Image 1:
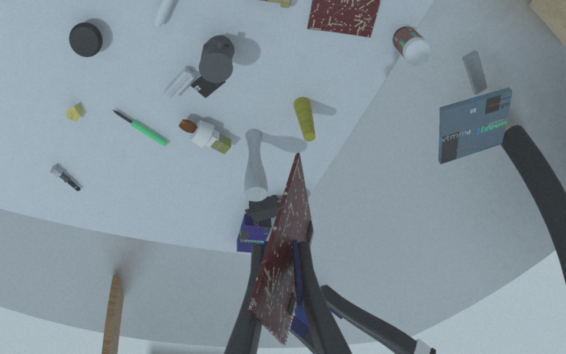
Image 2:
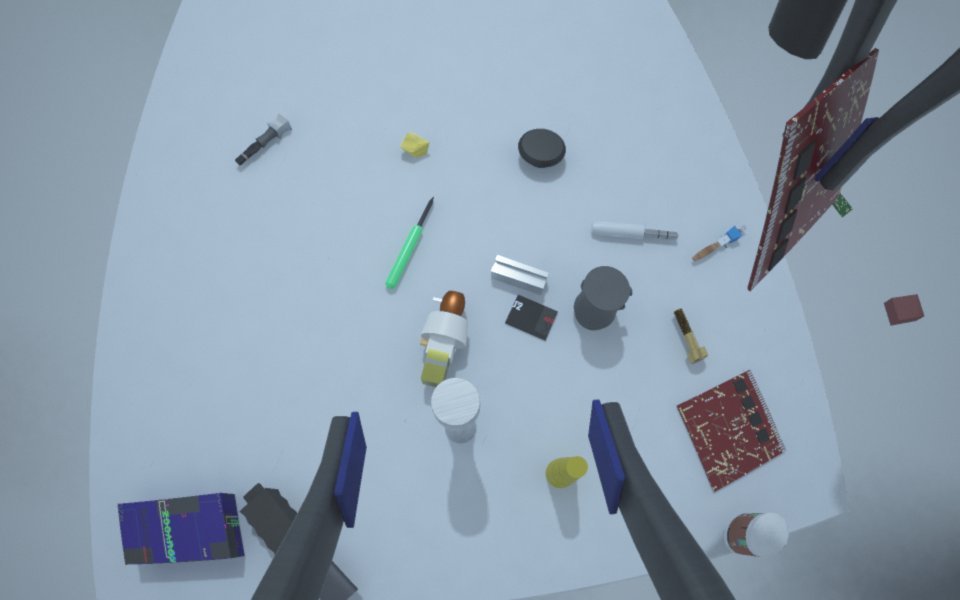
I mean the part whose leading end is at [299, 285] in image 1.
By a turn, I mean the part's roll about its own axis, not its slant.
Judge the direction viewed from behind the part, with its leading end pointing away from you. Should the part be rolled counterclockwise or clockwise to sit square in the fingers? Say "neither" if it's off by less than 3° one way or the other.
Counterclockwise

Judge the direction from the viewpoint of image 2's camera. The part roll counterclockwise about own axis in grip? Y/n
Yes

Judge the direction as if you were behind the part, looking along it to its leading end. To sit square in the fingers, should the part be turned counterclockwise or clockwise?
Counterclockwise

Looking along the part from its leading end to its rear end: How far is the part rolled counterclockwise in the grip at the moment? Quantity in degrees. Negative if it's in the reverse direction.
+18
